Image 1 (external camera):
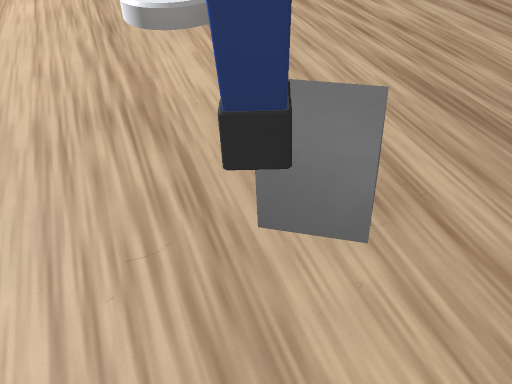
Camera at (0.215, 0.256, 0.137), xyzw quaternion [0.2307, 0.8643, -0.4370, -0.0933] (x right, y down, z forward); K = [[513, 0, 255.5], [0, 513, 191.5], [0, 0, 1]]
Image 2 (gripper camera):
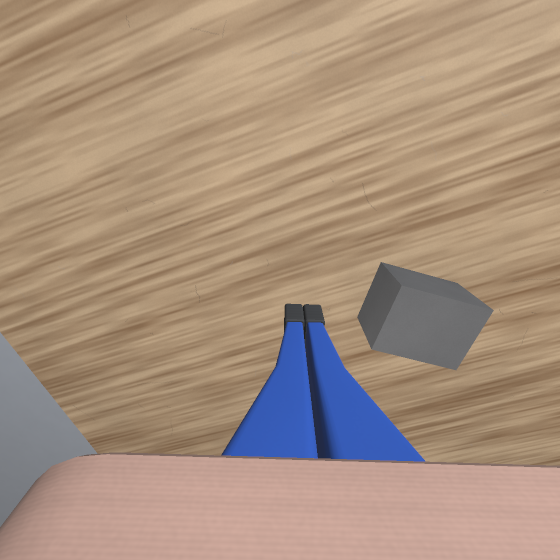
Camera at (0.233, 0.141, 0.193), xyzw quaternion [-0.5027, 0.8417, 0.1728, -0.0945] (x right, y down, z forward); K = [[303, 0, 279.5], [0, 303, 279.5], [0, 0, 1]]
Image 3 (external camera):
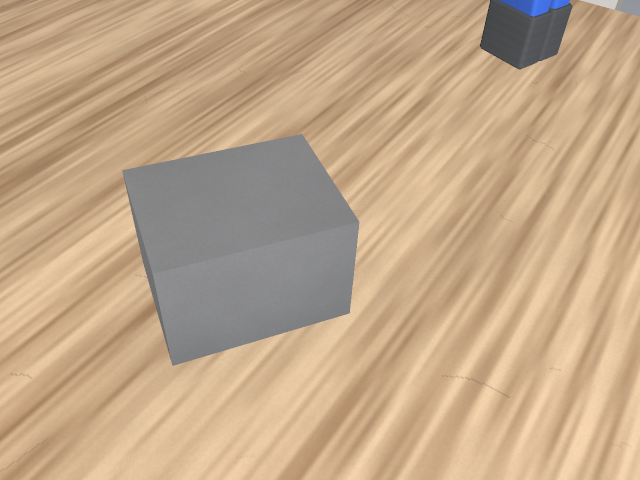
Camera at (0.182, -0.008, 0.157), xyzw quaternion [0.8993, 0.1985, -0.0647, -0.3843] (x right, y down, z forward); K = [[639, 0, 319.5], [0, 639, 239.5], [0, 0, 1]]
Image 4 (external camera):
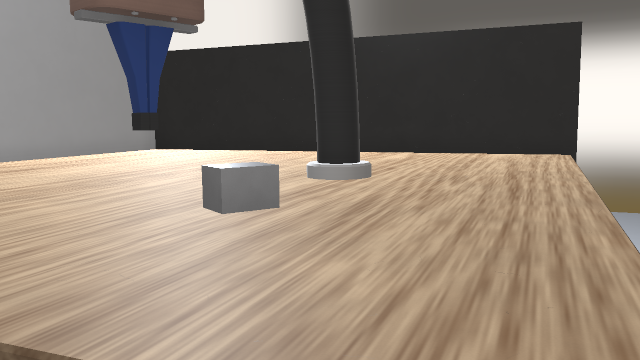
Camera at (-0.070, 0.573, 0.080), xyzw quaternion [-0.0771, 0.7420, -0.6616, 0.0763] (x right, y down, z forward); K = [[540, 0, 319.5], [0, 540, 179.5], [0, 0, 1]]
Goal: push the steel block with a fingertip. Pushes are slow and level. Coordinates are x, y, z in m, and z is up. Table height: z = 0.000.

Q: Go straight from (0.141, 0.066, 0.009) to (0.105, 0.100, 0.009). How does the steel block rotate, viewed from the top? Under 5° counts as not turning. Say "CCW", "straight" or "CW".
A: CW
